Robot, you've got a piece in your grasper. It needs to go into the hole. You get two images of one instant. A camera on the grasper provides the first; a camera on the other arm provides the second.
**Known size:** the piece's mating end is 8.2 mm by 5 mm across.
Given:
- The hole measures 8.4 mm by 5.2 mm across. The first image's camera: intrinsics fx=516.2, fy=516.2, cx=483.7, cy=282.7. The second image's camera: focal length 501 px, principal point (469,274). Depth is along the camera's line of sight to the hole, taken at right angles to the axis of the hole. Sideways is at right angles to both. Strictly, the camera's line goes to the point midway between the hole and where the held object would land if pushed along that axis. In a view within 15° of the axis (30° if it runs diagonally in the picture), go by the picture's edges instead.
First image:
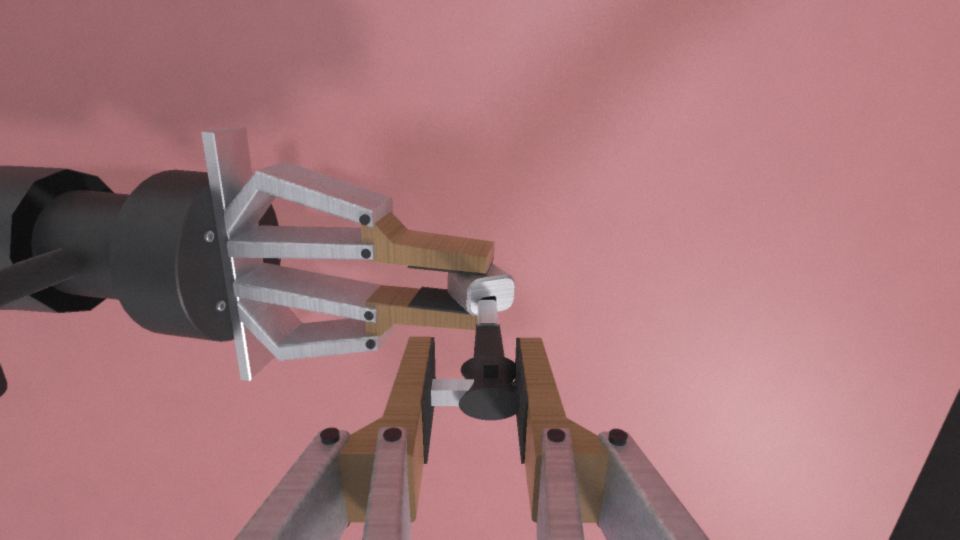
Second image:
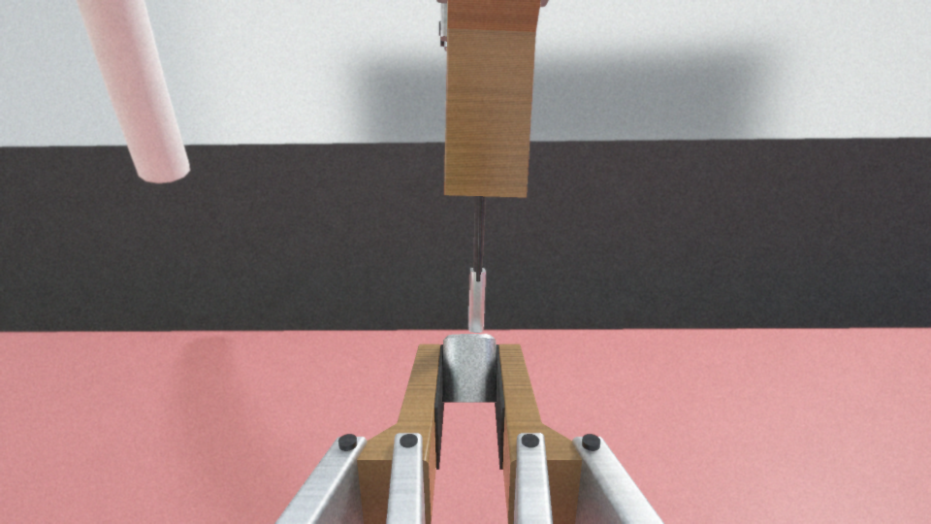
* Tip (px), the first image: (487,304)
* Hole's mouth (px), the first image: (488,301)
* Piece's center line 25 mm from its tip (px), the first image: (488,334)
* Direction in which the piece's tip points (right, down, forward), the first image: [-0.01, -0.41, 0.91]
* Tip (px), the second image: (475,329)
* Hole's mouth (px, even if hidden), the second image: (475,337)
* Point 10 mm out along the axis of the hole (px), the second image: (475,308)
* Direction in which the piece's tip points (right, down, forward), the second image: [-0.03, 0.98, 0.21]
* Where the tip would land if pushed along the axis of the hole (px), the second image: (475,336)
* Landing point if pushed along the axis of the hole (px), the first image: (484,302)

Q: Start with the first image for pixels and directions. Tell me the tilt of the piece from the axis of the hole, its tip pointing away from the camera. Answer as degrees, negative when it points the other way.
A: 18.8

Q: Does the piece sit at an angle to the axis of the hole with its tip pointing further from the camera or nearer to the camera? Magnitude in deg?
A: 18.8° further

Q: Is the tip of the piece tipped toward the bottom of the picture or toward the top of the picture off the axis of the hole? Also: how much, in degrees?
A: 19.3° up

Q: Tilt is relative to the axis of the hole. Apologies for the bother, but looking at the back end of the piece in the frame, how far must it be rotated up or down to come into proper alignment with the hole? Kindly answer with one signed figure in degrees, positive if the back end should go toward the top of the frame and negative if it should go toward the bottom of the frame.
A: +19.3°

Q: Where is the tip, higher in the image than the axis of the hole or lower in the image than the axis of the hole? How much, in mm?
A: 1.2 mm lower

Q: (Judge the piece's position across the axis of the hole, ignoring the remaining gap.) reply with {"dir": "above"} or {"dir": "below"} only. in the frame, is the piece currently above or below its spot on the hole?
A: {"dir": "below"}

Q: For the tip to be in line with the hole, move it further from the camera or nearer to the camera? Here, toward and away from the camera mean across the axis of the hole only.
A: Further
